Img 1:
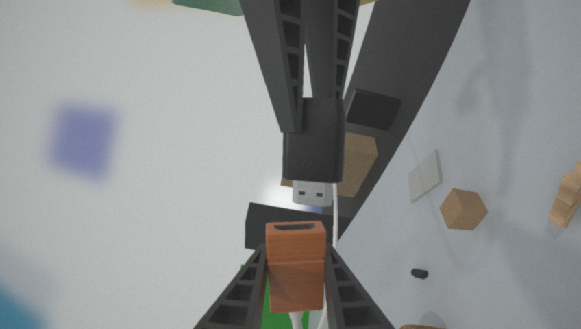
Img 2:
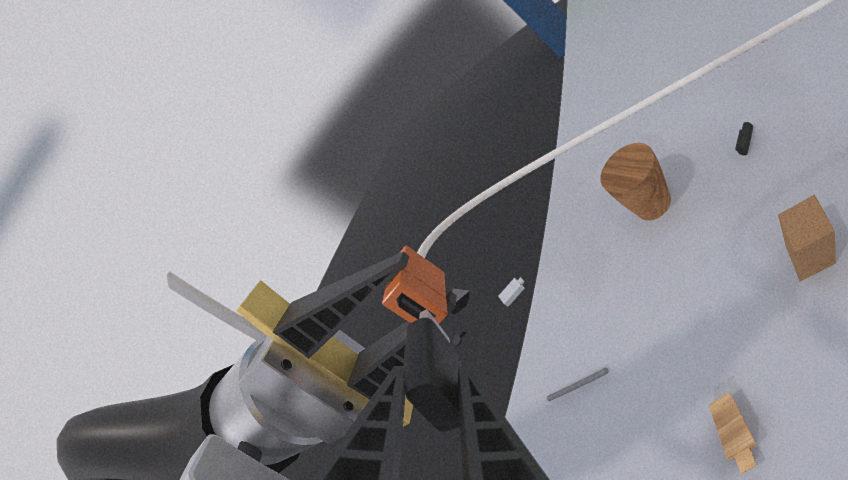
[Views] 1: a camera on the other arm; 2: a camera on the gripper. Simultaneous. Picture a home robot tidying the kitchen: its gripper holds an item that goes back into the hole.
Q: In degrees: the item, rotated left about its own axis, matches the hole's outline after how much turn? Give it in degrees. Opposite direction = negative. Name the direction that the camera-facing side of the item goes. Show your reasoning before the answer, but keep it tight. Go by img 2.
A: Across its tip, its midline runs from (426, 329) to (438, 323)
Matched to the hole, that would run from (428, 331) to (436, 322)
So it's rolled about 20° right
Final answer: +20
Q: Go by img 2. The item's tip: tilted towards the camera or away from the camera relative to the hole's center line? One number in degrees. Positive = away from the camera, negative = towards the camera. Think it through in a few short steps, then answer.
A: If it were straight, the item would be seen about 33° from end-on
It's seen about 35° from end-on
Its rear end leans 35 - 33 = 2° away from the camera, so its tip points towards the camera
Final answer: -2
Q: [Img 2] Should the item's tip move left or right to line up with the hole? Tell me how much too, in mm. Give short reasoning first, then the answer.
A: Tip at (432, 326), hole at (414, 309)
Gap along the axis ≈ 7.7 mm
Pushed straight in, it lands at (432, 314)
Its miss has a component of 17.8 px right
Scale that way ≈ 2.93 px/mm
Offset = 17.8 / 2.93 = 6.1 mm
Final answer: 6.1 mm left
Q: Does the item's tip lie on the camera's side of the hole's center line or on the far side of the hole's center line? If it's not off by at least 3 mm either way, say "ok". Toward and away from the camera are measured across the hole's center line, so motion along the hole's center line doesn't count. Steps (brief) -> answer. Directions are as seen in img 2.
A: Img 2: tip at (432, 326), hole at (414, 309)
Img 1: tip at (311, 203), hole at (295, 226)
Let g be the gap along the axis, d the offset away from img 2's camera, and s the offset to the right in img 2
s ≈ 6.1 mm
In img 2 it looks 5.3 mm out along the axis: 0.51 g + 0.86 d - 0.04 s = 5.3
In img 1 it looks 8.1 mm out along the axis: 0.93 g - 0.28 d + 0.24 s = 8.1
Solving: g = 7.7 mm, d = 1.9 mm
Final answer: ok
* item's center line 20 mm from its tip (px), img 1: (313, 147)
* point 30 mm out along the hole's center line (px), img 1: (294, 141)
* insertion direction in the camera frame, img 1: [0.01, 0.99, 0.13]
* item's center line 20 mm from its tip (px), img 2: (434, 366)
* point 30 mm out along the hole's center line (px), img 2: (411, 364)
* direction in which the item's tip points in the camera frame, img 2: [-0.01, -0.36, 0.93]
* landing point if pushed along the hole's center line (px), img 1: (311, 224)
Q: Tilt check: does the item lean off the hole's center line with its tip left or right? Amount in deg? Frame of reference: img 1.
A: 2° left
